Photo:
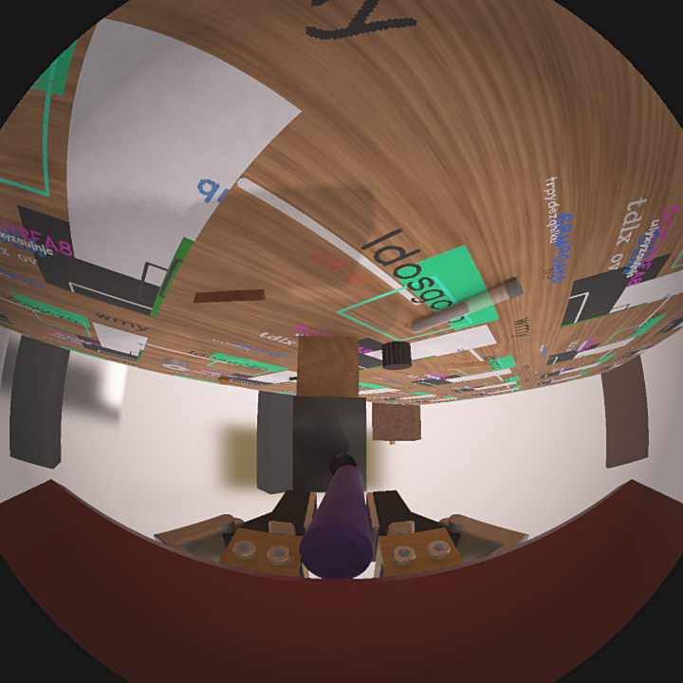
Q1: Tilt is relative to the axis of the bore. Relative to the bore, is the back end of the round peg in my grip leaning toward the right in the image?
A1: No
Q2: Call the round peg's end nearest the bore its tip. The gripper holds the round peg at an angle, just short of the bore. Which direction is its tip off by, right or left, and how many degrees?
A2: Right, 9 degrees
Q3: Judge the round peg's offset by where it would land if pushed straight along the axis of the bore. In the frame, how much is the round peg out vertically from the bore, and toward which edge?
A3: 1.9 mm, toward the bottom edge
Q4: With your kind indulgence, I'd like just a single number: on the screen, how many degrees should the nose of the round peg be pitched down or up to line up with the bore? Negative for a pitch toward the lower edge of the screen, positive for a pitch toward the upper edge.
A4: +2°
